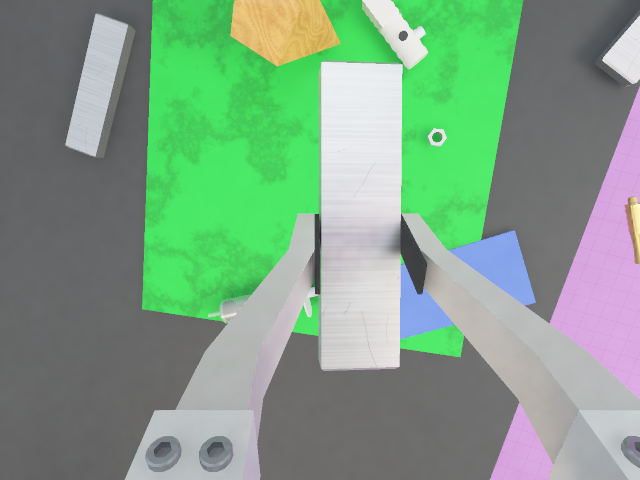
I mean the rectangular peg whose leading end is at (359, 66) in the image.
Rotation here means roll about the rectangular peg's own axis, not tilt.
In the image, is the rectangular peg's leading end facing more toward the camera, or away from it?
Away
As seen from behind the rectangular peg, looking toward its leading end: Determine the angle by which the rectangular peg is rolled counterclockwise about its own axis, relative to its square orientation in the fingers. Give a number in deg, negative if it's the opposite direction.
-5
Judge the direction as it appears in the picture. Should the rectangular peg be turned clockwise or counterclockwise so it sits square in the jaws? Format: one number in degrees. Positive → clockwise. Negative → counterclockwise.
-5
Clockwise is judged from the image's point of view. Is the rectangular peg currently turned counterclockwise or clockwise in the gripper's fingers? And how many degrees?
Clockwise, 5°
